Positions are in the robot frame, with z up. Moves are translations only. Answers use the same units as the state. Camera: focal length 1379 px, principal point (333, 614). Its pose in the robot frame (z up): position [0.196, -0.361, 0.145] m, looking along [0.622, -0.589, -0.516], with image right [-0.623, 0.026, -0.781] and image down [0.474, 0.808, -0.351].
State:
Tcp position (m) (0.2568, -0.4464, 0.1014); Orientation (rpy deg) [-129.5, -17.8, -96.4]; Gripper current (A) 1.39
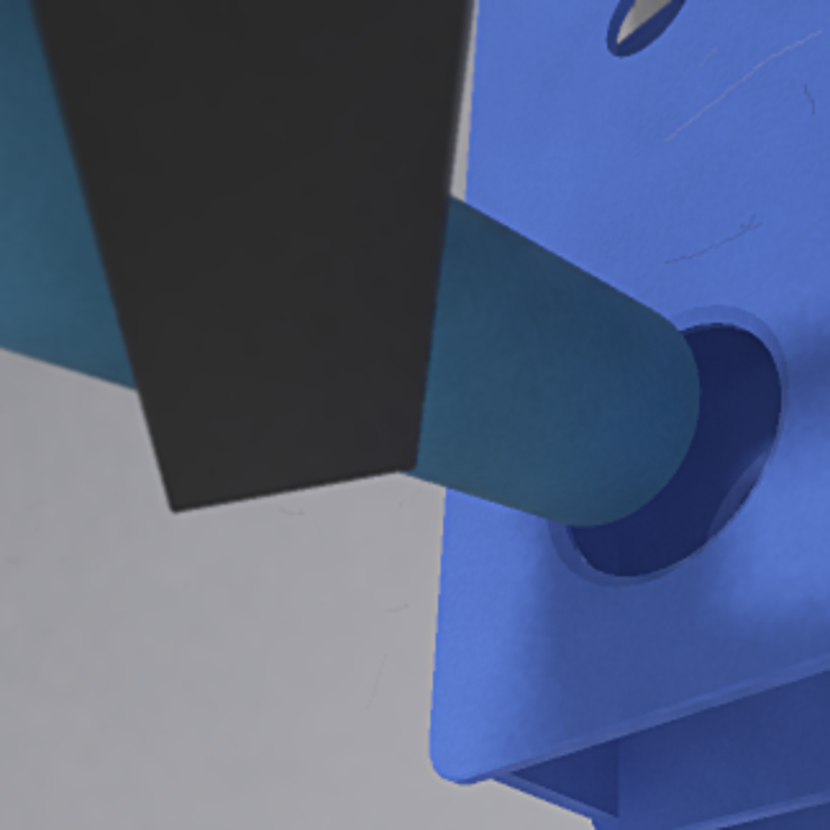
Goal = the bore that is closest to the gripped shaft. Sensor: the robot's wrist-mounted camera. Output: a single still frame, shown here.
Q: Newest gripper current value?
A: 1.39 A
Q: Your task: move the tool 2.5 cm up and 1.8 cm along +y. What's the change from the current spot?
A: (0.0000, 0.0180, 0.0250)
